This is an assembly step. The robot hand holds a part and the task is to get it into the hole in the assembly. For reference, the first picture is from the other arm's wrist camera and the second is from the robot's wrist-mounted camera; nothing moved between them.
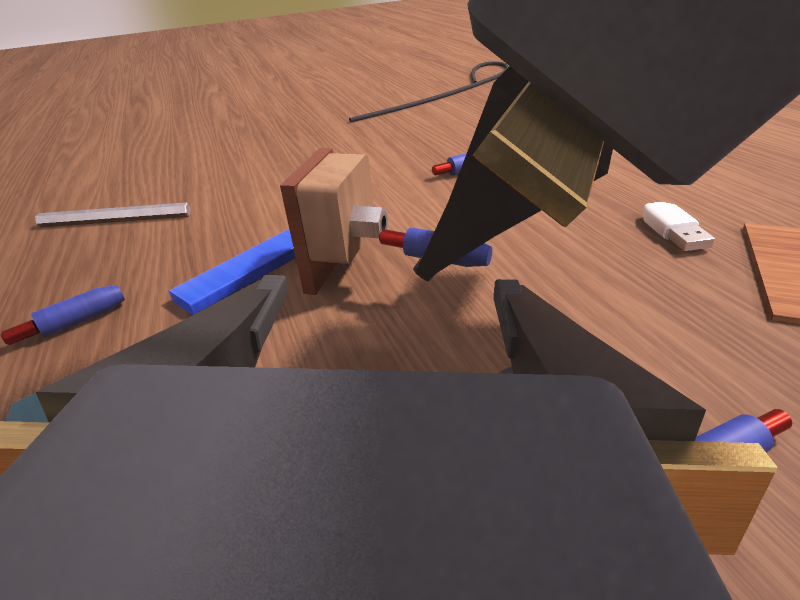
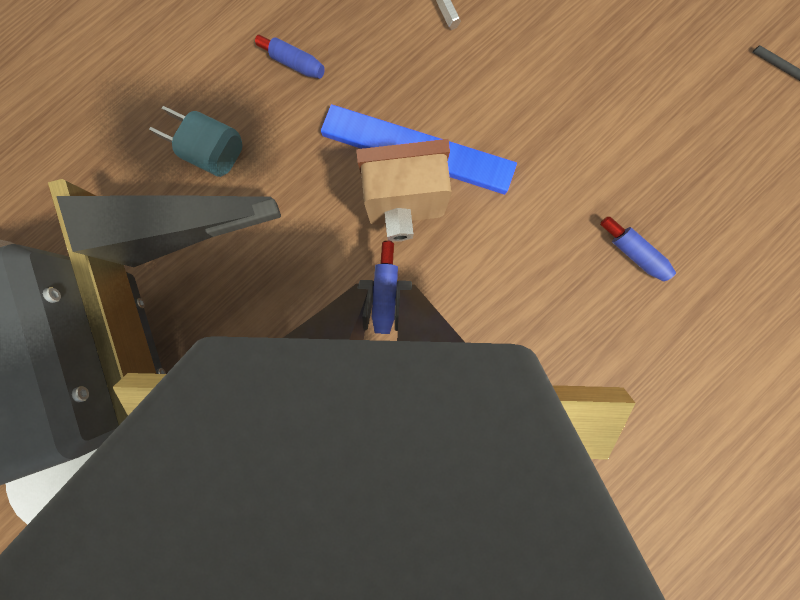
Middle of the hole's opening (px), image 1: [383, 223]
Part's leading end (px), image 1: [381, 236]
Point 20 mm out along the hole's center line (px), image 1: [437, 227]
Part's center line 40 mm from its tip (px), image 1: [488, 255]
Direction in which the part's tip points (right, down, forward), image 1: [-0.91, -0.21, 0.37]
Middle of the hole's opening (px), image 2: [400, 237]
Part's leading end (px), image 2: [388, 241]
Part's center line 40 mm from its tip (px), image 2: [382, 332]
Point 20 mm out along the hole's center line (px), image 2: [405, 283]
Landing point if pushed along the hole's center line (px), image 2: [388, 240]
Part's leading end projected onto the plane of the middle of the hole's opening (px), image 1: [379, 236]
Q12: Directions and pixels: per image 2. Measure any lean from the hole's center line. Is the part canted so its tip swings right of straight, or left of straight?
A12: Right
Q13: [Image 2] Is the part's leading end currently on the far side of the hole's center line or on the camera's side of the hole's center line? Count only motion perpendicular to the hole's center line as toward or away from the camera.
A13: Far side
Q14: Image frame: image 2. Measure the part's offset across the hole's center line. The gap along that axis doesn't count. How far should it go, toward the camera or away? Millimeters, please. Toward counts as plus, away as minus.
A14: +2.4 mm
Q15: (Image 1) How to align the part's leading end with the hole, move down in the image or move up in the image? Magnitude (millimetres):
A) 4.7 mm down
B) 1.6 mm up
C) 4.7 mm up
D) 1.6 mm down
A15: C
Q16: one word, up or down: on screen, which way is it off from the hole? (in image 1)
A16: down
